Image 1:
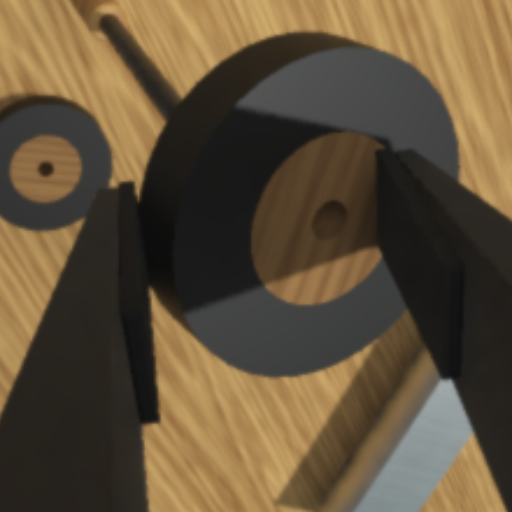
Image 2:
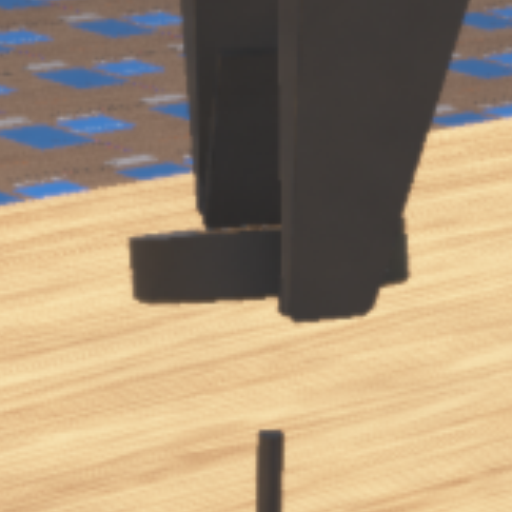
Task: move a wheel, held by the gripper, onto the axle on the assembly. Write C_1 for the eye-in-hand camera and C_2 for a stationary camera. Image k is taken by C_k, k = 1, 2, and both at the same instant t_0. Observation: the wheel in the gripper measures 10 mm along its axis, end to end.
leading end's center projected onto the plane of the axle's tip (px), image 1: [236, 137]
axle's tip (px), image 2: [270, 433]
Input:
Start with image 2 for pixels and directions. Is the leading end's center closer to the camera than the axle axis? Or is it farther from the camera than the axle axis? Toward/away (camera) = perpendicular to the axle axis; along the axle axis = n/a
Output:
farther
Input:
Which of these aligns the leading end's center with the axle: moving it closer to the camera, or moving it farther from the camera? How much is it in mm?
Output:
closer, 7.4 mm
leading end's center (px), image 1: [284, 193]
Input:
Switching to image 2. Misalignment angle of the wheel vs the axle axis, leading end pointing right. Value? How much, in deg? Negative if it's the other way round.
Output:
5.6
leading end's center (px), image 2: [272, 291]
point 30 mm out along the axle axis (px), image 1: [256, 220]
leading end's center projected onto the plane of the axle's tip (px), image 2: [270, 417]
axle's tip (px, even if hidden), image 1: [187, 128]
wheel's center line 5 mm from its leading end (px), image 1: [307, 207]
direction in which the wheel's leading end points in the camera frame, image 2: [0.07, 0.99, 0.11]
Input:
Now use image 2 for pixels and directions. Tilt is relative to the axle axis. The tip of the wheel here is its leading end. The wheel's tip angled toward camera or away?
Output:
toward
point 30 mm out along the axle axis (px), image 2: [273, 235]
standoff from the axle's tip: 19.5 mm
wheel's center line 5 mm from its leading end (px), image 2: [269, 258]
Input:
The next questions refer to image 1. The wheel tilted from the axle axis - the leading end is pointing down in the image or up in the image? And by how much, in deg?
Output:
down, 1.6 deg
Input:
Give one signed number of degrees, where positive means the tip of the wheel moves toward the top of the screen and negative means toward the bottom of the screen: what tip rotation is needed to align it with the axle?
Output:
1.6
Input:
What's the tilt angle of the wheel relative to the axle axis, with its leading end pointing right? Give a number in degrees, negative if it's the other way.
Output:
-13.8
